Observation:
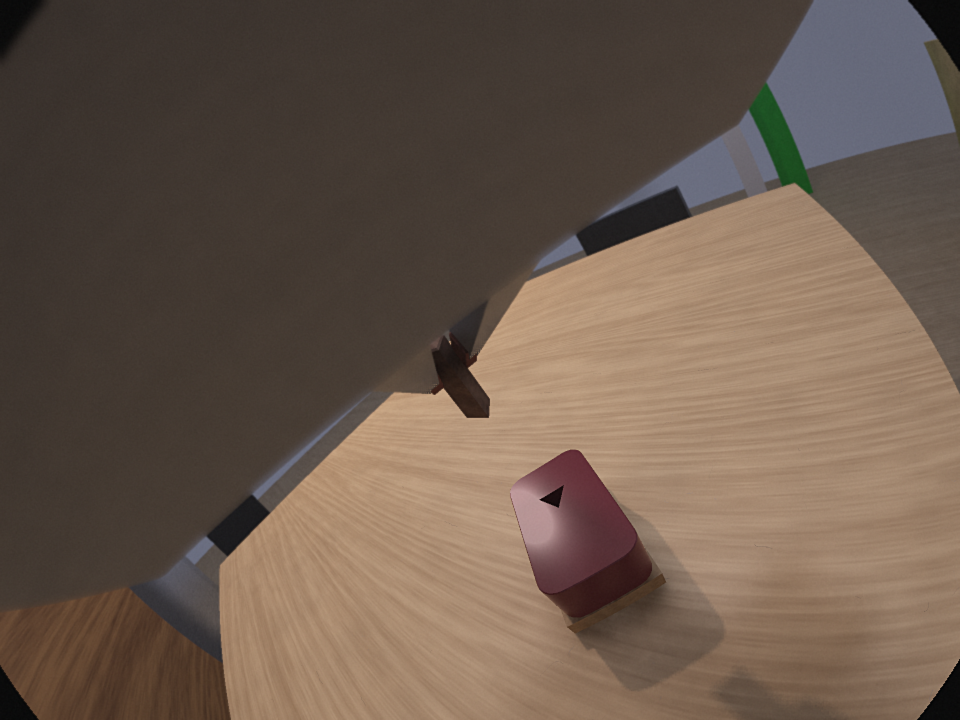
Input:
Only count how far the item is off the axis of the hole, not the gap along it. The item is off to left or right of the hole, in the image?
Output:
Left

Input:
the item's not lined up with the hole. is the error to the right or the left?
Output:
to the left

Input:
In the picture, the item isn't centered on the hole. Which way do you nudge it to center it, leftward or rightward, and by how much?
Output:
Rightward, 4.1 mm

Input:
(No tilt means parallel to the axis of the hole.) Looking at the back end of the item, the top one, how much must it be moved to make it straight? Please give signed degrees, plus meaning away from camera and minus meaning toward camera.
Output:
+7°

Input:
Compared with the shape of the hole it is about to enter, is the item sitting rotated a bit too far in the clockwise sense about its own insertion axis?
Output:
No

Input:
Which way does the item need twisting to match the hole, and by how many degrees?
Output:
Clockwise, 15°
